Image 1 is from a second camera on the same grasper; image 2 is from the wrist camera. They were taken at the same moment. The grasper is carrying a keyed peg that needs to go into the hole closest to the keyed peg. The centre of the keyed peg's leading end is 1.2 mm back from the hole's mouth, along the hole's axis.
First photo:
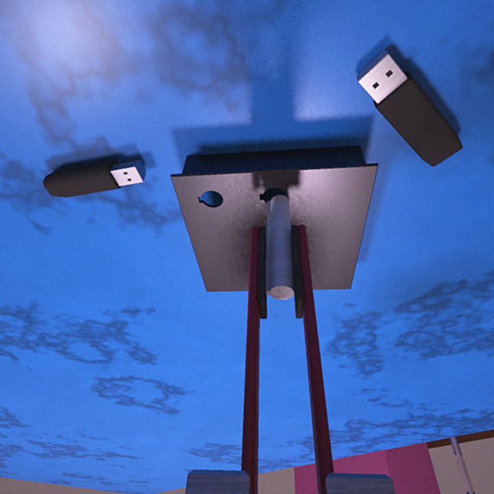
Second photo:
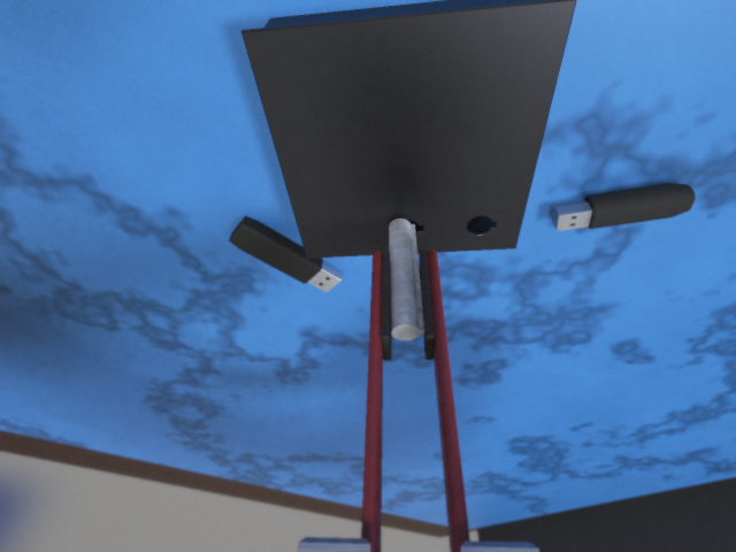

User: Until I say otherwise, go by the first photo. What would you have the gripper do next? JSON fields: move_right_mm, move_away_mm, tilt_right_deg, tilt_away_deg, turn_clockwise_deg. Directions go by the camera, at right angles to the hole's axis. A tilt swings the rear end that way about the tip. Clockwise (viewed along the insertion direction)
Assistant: {"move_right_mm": -2.5, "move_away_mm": -2.4, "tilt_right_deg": 1, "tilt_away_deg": 0, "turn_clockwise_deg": 0}
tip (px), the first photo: (280, 202)
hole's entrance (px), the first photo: (273, 196)
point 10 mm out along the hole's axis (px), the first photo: (274, 212)
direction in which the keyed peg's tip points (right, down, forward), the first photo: [0.05, -0.74, 0.67]
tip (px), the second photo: (400, 227)
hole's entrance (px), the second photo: (407, 229)
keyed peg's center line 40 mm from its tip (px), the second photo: (404, 316)
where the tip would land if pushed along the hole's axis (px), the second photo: (399, 225)
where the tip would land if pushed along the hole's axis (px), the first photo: (279, 200)
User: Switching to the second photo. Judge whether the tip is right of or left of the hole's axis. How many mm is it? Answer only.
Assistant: left, 2.5 mm
